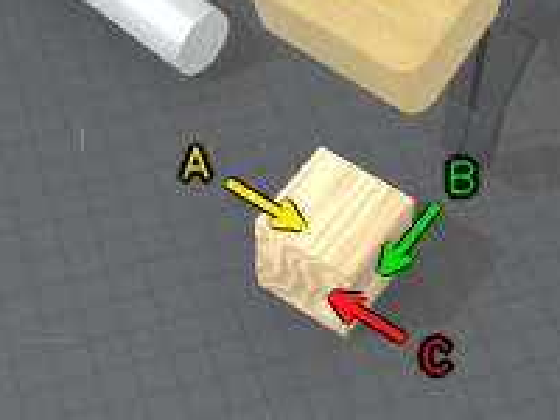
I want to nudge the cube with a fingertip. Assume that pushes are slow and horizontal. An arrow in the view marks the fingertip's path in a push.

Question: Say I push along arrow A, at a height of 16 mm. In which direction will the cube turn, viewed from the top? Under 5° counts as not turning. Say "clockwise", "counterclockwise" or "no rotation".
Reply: no rotation
